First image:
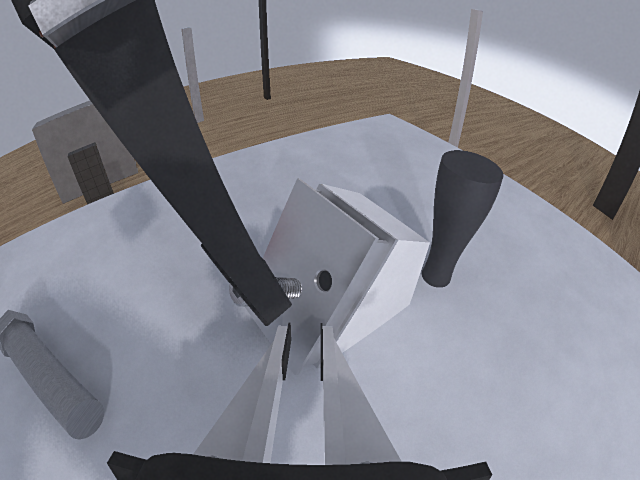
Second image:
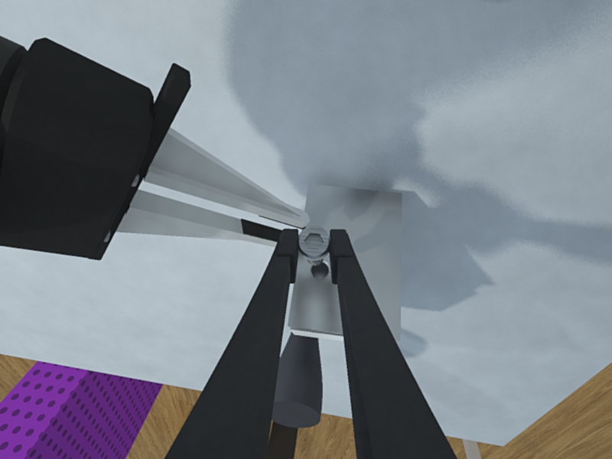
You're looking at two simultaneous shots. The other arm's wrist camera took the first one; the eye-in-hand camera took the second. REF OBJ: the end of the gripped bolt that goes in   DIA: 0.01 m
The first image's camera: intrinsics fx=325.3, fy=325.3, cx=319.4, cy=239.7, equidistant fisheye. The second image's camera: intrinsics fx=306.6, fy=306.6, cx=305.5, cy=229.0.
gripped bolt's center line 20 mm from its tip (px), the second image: (314, 248)
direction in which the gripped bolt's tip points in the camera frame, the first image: [0.64, 0.12, 0.76]
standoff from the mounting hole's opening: 21 mm
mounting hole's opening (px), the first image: (322, 281)
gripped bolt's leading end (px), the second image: (315, 256)
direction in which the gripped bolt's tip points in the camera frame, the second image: [0.05, 0.30, 0.95]
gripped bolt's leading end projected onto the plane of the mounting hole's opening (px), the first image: (325, 285)
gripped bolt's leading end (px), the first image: (295, 288)
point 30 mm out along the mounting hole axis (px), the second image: (320, 254)
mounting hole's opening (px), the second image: (320, 269)
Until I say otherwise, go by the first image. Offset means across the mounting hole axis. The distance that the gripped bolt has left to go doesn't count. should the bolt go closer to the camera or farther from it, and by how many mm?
farther from the camera, 2 mm
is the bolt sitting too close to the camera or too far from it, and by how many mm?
too close to the camera, 2 mm
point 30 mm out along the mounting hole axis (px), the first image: (278, 284)
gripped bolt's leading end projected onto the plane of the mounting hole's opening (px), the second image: (315, 267)
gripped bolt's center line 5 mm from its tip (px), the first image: (287, 288)
